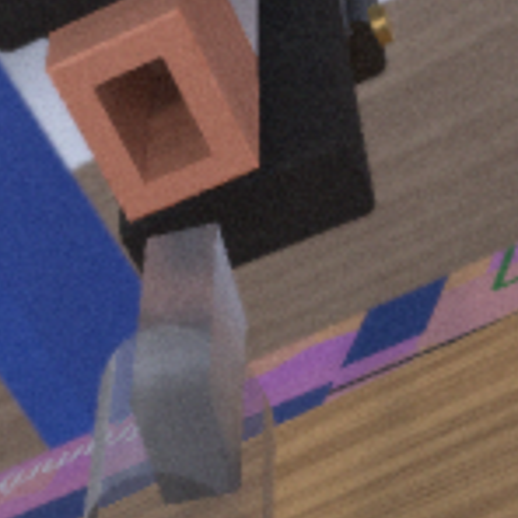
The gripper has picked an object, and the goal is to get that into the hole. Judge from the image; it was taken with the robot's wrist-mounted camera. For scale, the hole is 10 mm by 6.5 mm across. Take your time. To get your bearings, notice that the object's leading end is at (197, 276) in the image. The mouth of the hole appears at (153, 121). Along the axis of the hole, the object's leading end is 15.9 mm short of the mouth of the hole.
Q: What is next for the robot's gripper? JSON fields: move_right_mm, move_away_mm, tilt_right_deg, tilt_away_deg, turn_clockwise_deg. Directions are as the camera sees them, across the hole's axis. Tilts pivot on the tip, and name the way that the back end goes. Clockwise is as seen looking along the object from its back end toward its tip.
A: {"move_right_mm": -4.2, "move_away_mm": -5.1, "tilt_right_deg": 1, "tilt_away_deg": -1, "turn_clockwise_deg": -10}
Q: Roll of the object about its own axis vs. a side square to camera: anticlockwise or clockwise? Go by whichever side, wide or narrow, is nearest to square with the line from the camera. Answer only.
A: Anticlockwise
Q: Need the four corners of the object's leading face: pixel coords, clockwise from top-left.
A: (149, 237), (216, 222), (243, 314), (179, 328)
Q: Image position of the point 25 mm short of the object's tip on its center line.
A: (184, 468)
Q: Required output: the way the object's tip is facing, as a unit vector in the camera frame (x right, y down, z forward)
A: [0.06, -0.68, 0.73]
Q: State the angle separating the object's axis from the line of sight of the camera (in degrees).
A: 32 degrees
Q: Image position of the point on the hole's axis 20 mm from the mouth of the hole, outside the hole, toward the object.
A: (145, 246)
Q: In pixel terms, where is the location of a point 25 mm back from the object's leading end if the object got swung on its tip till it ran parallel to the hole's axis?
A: (191, 465)
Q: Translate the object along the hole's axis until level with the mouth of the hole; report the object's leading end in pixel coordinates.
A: (200, 178)
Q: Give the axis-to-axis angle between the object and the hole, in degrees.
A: 1 degree
